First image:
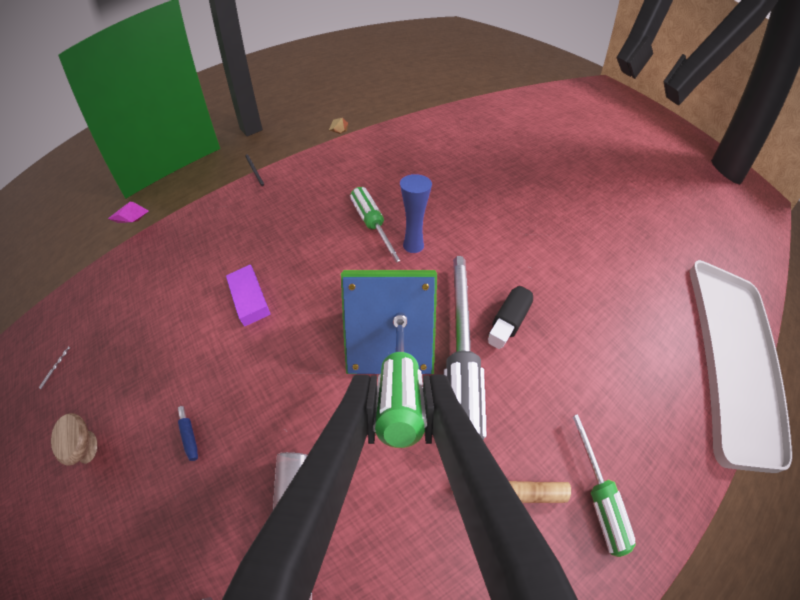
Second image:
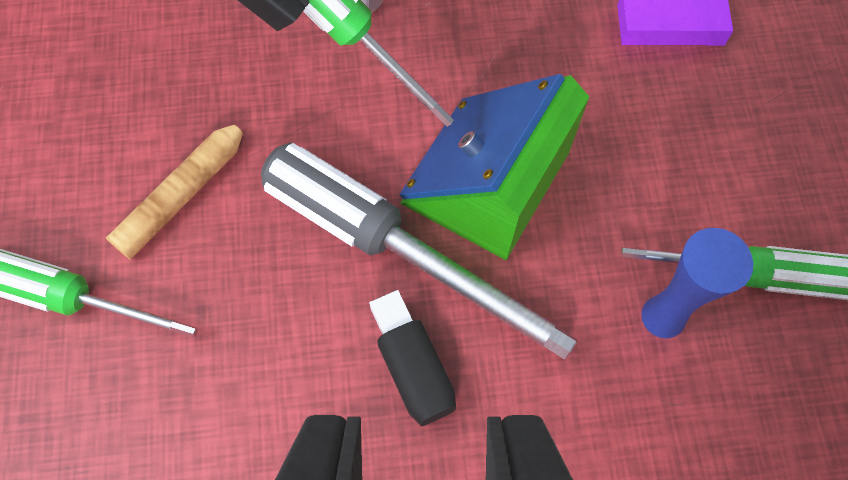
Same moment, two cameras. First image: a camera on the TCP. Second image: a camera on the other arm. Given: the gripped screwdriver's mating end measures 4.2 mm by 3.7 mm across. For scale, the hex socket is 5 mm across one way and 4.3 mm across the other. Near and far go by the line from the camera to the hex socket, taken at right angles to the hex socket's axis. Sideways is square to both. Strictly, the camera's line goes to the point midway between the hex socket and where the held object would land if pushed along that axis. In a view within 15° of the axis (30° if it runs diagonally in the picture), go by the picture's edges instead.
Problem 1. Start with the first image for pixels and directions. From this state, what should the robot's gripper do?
It's lined up and straight, so slide it straight in.
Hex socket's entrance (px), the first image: (400, 322)
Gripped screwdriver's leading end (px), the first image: (399, 327)
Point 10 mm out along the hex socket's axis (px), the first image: (400, 328)
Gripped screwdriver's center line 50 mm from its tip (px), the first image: (399, 367)
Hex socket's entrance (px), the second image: (465, 138)
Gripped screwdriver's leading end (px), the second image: (450, 123)
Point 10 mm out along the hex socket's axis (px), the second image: (448, 121)
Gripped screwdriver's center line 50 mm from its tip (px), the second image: (358, 31)
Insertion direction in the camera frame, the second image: [0.67, 0.60, 0.43]
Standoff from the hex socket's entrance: 9 mm
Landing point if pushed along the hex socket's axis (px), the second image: (465, 138)
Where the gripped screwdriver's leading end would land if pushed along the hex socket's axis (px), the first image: (399, 322)
